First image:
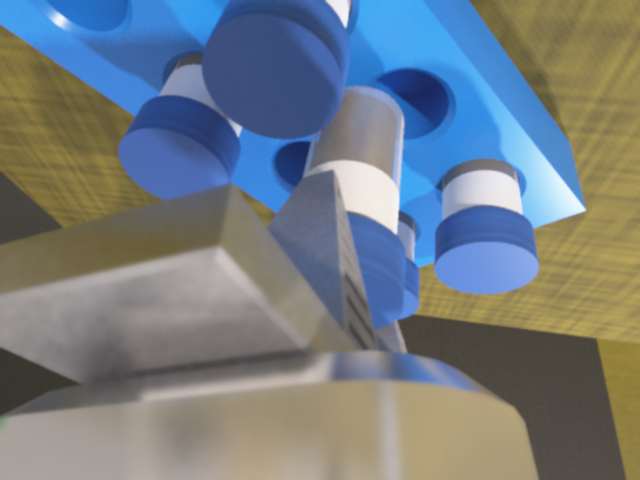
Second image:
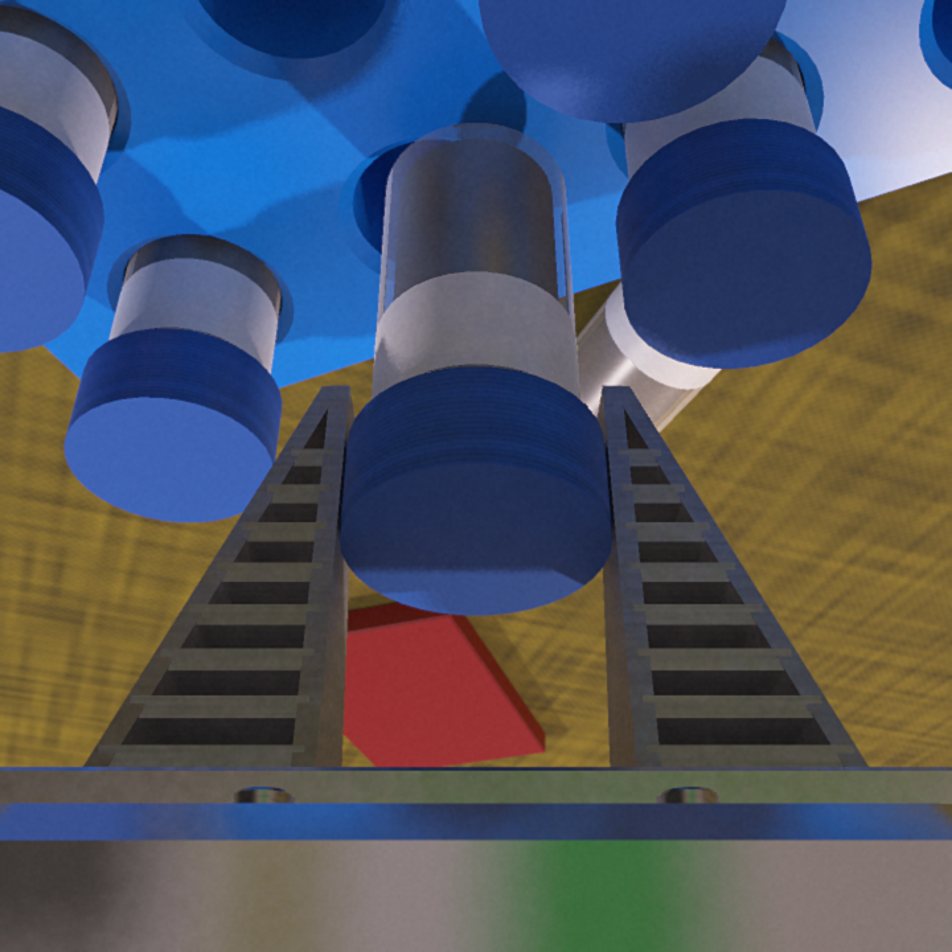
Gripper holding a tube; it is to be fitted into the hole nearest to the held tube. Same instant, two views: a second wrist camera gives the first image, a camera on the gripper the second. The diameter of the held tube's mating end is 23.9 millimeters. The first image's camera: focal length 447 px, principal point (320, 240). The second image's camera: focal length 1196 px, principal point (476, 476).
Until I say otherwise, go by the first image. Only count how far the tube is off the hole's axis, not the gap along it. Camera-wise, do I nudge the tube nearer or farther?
farther
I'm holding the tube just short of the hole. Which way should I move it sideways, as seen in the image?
Right.
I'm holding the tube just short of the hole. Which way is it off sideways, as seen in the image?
Left.
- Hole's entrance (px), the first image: (404, 111)
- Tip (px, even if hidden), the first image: (360, 120)
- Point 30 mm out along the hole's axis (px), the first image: (398, 190)
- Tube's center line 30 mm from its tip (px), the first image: (347, 203)
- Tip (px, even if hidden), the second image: (475, 192)
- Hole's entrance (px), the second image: (437, 218)
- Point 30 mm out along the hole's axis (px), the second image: (432, 373)
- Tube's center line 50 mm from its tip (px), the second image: (475, 495)
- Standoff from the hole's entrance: 0.0072 m
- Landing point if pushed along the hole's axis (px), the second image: (475, 158)
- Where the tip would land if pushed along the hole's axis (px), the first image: (363, 103)
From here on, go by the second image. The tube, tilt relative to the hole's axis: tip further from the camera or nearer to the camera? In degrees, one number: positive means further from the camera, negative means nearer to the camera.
0
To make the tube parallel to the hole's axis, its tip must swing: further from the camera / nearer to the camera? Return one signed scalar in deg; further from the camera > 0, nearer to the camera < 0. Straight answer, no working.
0
